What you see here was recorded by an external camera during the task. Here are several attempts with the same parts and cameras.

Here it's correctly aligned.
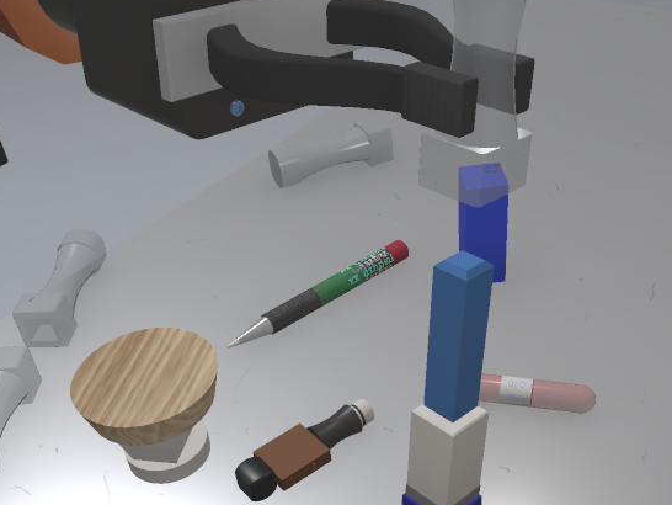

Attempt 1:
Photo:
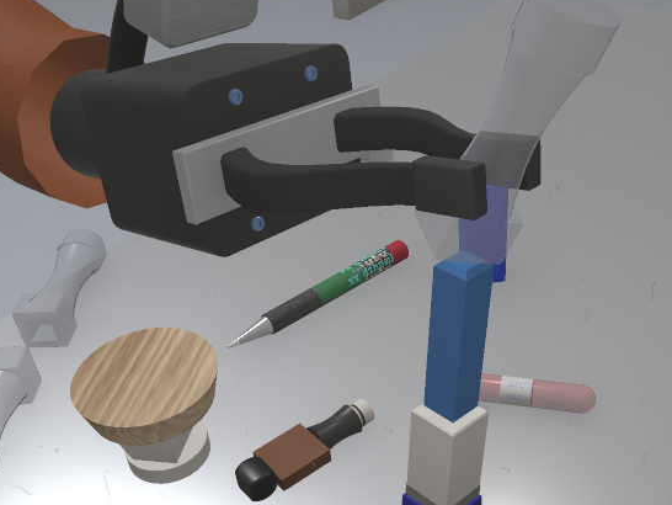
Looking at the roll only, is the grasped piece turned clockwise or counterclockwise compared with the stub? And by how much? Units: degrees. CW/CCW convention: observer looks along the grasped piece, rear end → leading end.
28° clockwise

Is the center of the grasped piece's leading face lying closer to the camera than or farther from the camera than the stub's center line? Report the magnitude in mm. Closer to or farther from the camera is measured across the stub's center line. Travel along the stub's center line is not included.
0.9 mm farther

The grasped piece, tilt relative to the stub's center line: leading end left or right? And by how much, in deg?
18° left

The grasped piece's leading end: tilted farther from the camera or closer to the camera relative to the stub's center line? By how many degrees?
6° farther

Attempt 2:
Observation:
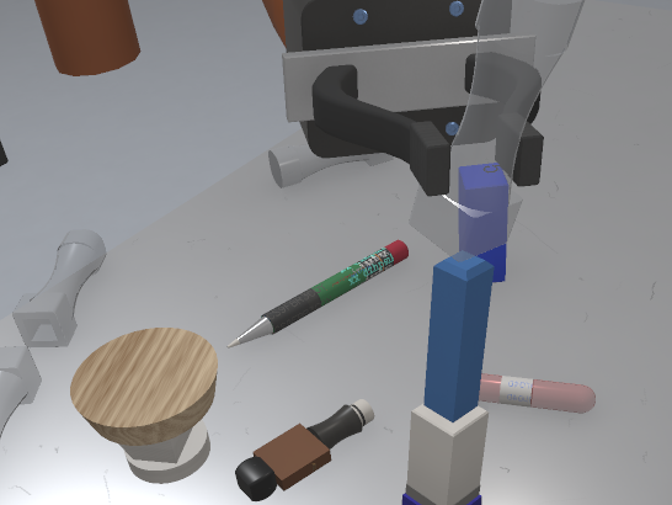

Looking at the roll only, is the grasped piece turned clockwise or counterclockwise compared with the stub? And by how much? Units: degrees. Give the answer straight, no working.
3° clockwise

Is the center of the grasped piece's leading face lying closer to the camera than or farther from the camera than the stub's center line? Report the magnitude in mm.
3.0 mm farther

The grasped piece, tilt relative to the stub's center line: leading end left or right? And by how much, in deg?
11° left

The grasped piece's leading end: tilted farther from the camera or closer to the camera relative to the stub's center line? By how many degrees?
6° farther

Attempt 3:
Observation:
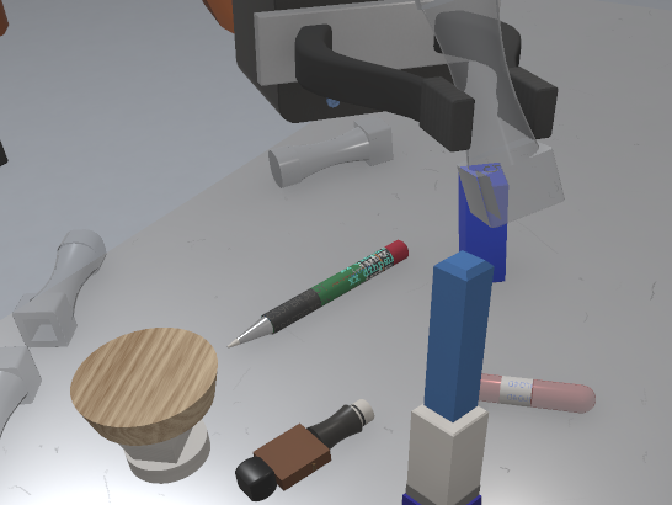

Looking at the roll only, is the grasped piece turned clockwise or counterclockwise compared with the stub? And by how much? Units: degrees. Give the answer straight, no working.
33° clockwise

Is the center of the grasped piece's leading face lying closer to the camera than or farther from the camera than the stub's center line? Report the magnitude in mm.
4.9 mm farther

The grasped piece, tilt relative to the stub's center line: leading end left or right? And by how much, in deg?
21° right

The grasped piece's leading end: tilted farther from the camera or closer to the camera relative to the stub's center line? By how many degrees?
6° closer

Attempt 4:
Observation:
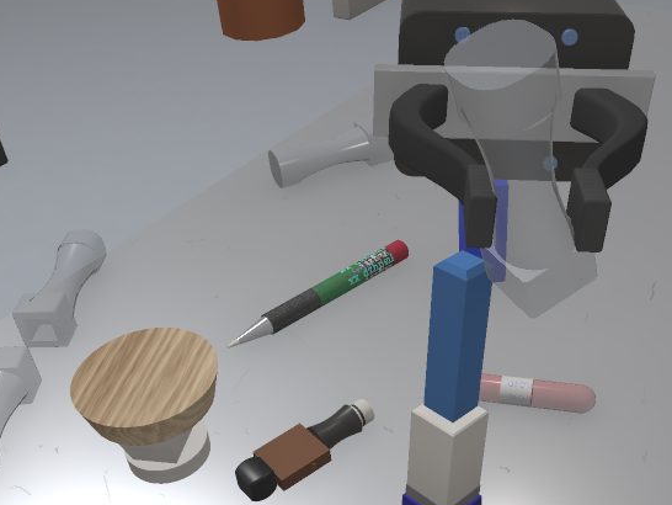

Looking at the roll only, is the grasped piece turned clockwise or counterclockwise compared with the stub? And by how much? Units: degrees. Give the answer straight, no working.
18° clockwise

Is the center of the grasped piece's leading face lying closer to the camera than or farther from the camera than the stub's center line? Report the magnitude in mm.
14.8 mm closer

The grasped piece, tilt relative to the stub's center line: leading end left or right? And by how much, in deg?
14° right

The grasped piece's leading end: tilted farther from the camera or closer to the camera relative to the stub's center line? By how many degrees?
20° farther

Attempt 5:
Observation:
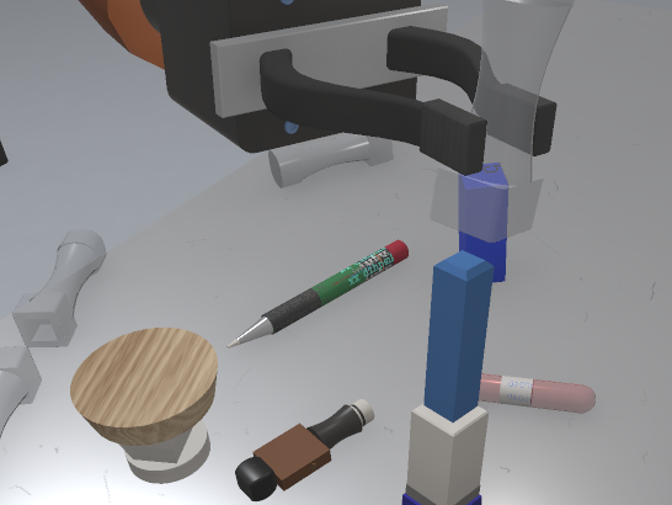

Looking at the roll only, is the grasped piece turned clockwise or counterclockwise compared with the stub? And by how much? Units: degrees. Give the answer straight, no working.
3° counterclockwise

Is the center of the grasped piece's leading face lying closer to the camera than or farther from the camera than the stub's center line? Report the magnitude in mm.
2.3 mm closer

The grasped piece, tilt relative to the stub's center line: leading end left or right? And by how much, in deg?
5° left

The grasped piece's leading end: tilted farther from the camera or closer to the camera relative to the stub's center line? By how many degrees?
8° closer

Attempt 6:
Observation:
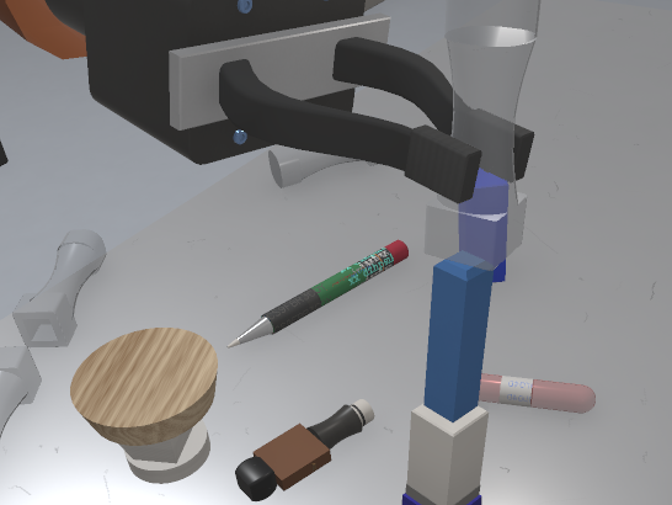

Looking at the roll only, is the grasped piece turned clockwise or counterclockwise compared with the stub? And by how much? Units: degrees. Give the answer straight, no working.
13° counterclockwise

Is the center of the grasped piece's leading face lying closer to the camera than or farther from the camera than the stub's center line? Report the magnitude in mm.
0.4 mm closer

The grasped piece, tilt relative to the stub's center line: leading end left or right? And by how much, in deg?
1° right

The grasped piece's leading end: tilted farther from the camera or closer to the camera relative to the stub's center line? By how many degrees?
2° closer

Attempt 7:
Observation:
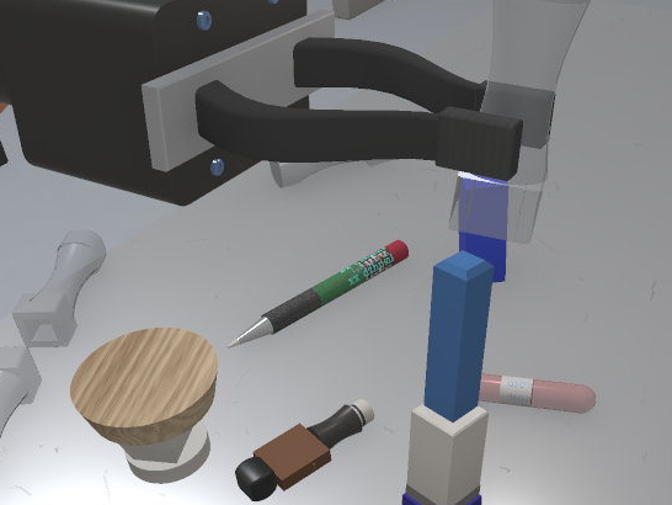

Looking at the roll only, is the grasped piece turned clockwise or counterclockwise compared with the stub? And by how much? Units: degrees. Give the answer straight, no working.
32° counterclockwise

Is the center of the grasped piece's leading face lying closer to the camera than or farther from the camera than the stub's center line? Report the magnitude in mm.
8.5 mm closer

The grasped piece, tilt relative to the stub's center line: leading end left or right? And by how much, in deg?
5° left

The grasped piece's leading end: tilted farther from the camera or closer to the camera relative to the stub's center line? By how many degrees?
1° closer
